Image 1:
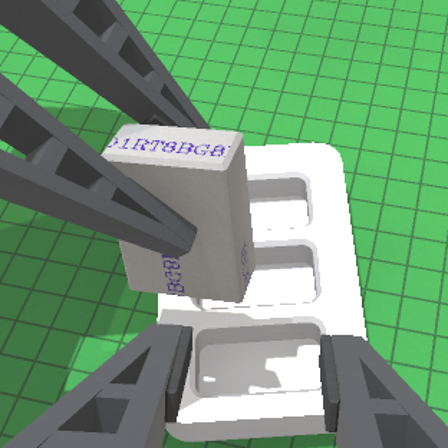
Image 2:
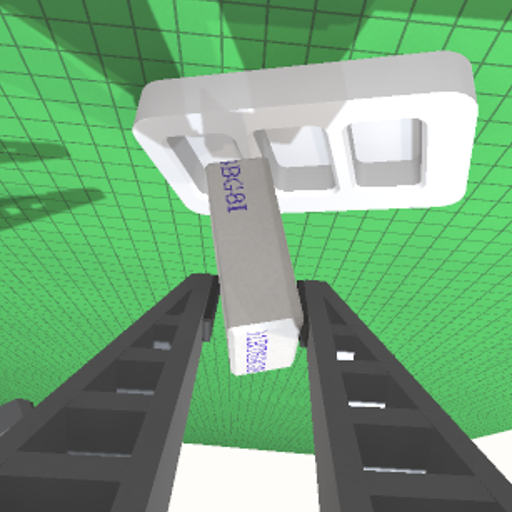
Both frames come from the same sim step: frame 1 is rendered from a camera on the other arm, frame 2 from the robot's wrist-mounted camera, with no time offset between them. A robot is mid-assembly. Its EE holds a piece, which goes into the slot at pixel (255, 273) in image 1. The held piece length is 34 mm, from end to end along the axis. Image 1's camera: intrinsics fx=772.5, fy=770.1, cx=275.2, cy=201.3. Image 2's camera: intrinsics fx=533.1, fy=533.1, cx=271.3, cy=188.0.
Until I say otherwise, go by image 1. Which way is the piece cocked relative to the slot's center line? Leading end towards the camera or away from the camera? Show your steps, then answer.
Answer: Leading end at (194, 279)
30 mm back along its center line: (174, 162)
If it were straight, that would be at (174, 191)
The difference has a component of 32.3 px away from the camera
At about 4.14 px/mm, that's 32.3 / 4.14 = 7.8 mm
Its tail end leans asin(7.8 / 30) = 15° that way, so its leading end points towards the camera
Answer: towards
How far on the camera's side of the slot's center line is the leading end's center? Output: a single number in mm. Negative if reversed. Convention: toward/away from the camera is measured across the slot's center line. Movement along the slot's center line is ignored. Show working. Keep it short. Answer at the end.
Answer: Image 1: leading end at (194, 279), slot at (255, 273)
Image 2: leading end at (237, 192), slot at (296, 165)
Let g be the gap along the axis, d the offset away from image 1's camera, and s the offset to the right in image 1
s ≈ -13.6 mm
In image 1 it looks 0.0 mm out along the axis: 0.54 g + 0.84 d + 0.06 s = 0.0
In image 2 it looks 6.6 mm out along the axis: 0.84 g - 0.18 d + 0.51 s = 6.6
Solving: g = 14.3 mm, d = -8.3 mm
Answer: 8.3
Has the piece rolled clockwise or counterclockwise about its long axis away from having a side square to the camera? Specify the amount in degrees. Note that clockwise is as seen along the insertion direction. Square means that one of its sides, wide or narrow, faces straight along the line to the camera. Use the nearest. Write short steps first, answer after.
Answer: Across its leading end, its midline runs from (144, 273) to (245, 285)
Square to the camera, that would run from (140, 288) to (246, 270)
So it's rolled about 24° clockwise
Answer: clockwise, 24 degrees
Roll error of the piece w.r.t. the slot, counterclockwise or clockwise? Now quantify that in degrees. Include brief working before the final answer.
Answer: Across its leading end, its midline runs from (144, 273) to (245, 285)
Matched to the slot, that would run from (140, 283) to (247, 275)
So it's rolled about 15° clockwise
Answer: clockwise, 15 degrees
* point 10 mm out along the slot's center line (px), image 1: (252, 249)
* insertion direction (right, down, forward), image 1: [0.03, 0.61, 0.79]
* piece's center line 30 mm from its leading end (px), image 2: (260, 328)
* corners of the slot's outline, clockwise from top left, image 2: (250, 133), (321, 128), (336, 192), (277, 195)
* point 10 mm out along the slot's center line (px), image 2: (294, 201)
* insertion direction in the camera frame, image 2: [0.08, -0.86, 0.51]
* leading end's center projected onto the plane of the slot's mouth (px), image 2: (244, 137)
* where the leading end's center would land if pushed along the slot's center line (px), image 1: (201, 313)
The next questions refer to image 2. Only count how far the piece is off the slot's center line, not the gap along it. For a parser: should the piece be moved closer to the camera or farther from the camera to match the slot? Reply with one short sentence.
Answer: It should be moved farther from the camera.
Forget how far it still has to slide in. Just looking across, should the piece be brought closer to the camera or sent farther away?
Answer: farther away
